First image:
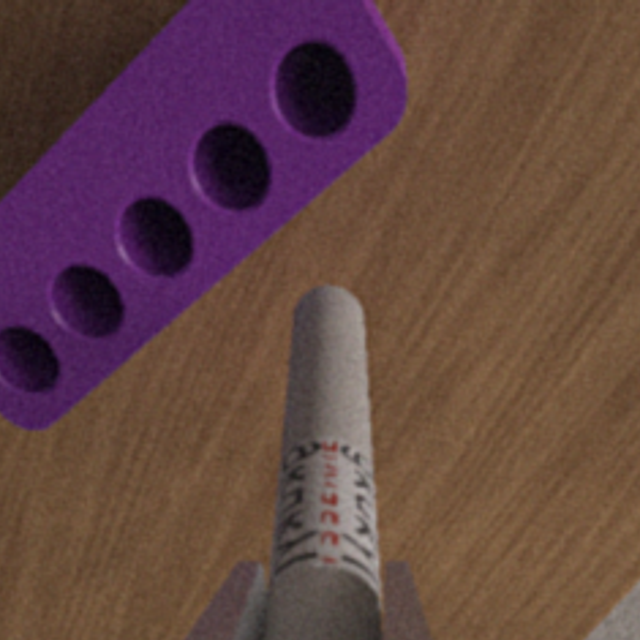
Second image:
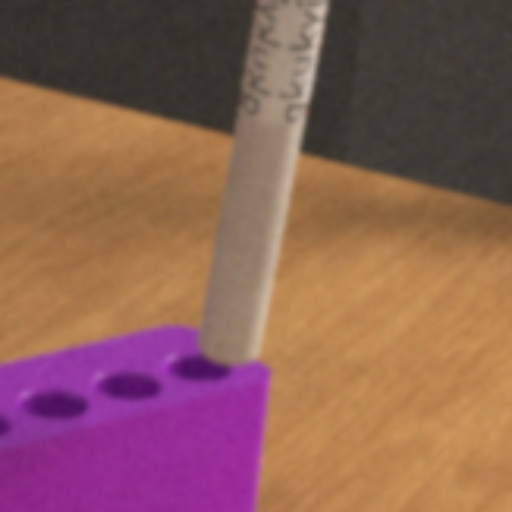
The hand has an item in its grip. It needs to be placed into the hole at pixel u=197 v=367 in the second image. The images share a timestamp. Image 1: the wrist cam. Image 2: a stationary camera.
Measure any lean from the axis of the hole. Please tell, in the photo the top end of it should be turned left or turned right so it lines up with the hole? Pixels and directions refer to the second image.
left
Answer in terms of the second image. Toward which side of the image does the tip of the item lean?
Left
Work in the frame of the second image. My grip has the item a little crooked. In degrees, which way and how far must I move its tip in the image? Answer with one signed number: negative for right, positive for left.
-4°
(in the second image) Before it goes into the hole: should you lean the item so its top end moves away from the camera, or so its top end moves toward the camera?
away
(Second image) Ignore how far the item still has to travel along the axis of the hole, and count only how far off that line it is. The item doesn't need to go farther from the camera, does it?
Yes, it does.
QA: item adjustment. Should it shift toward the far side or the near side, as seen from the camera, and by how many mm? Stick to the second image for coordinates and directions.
Far side, 32.6 mm
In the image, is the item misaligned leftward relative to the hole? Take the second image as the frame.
No
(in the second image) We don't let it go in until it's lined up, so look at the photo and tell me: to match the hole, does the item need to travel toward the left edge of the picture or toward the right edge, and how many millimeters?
Toward the left edge, 6.1 mm
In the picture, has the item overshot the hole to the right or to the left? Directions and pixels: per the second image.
It has overshot to the right.
